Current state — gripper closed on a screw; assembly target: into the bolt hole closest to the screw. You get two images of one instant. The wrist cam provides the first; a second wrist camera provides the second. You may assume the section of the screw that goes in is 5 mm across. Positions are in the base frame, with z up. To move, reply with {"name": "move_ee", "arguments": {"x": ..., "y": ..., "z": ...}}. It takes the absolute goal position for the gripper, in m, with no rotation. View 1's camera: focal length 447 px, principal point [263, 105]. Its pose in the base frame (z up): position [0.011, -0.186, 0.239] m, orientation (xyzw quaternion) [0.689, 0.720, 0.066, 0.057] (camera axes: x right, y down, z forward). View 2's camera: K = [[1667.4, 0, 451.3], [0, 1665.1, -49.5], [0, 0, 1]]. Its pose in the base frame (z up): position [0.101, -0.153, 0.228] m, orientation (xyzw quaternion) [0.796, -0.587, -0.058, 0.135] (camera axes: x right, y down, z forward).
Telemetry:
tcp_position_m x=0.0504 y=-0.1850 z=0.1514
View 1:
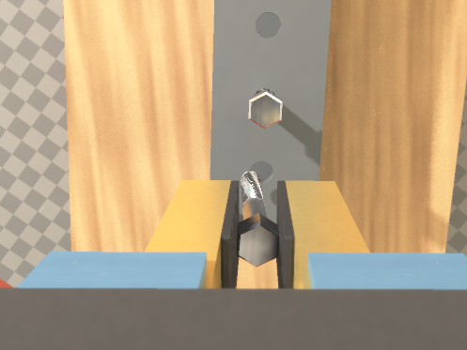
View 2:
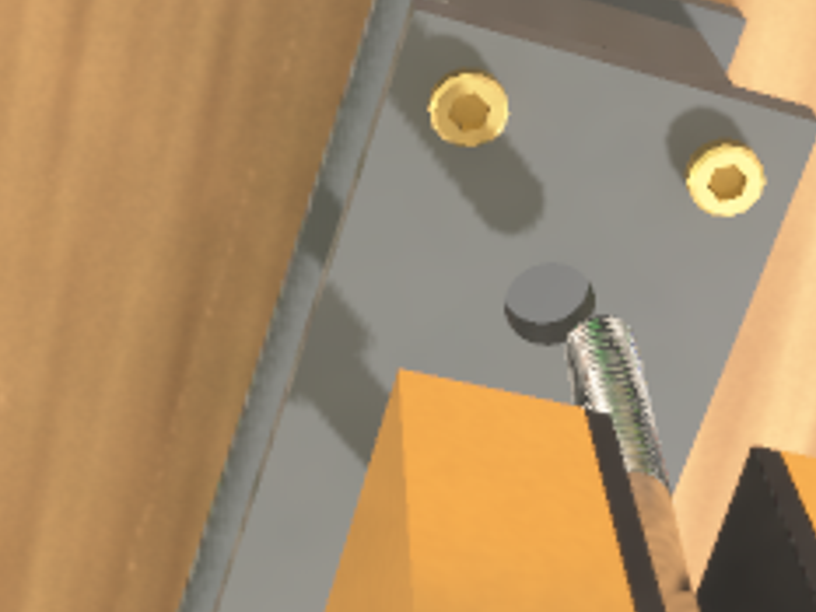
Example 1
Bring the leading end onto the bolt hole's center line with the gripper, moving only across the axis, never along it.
{"name": "move_ee", "arguments": {"x": 0.0500, "y": -0.1820, "z": 0.1514}}
